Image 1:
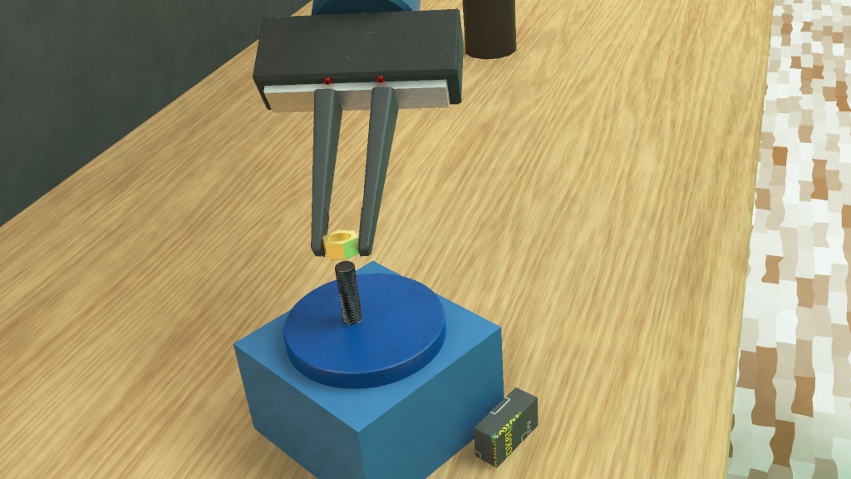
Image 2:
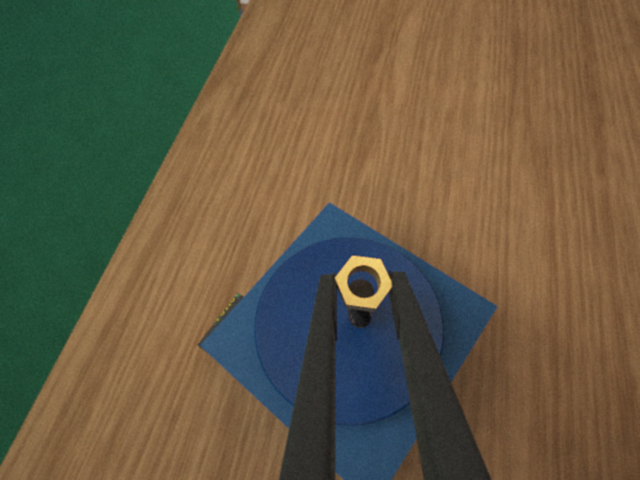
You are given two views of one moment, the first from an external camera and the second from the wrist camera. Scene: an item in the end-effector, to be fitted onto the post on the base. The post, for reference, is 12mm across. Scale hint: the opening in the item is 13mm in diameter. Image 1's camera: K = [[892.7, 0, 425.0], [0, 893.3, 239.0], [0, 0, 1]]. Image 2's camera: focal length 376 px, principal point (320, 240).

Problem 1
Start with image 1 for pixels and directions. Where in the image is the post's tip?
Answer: (344, 266)
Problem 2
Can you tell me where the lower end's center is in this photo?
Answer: (342, 253)
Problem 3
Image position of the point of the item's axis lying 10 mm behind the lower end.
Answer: (339, 237)
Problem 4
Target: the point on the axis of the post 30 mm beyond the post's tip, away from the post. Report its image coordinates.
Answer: (337, 222)
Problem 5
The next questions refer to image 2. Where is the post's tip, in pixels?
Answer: (360, 291)
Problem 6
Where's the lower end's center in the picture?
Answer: (362, 286)
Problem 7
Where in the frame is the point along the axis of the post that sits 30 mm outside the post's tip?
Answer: (361, 262)
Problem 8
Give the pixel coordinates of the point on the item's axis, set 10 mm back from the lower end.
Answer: (363, 281)
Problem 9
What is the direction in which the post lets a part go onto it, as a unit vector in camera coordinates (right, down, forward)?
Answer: [0.09, 0.47, 0.88]
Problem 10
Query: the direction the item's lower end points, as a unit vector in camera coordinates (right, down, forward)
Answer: [0.04, 0.31, 0.95]
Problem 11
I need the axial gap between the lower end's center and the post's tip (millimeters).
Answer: 8
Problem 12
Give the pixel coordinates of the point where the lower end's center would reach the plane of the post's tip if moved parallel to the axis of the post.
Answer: (361, 293)
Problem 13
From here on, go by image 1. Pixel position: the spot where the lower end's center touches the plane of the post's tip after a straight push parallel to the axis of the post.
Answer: (344, 264)
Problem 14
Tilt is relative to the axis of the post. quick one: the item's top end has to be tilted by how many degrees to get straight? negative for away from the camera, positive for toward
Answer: +10°
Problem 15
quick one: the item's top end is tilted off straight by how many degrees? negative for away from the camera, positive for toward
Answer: -10°
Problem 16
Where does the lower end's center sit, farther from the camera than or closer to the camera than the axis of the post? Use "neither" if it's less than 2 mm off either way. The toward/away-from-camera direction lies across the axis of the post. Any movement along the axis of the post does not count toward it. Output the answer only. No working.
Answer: neither
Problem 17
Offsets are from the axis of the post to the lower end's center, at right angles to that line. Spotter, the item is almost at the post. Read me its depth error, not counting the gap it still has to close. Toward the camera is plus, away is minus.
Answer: -1 mm
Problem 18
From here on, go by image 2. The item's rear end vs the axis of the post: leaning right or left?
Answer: right
